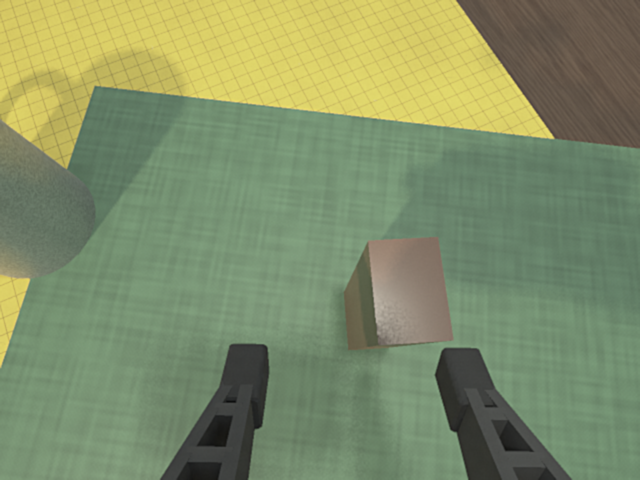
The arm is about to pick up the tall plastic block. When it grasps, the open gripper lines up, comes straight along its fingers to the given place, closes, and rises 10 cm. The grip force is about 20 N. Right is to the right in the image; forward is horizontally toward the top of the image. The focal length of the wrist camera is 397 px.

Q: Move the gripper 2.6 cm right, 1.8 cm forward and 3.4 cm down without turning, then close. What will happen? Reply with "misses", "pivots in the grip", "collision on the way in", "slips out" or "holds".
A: holds
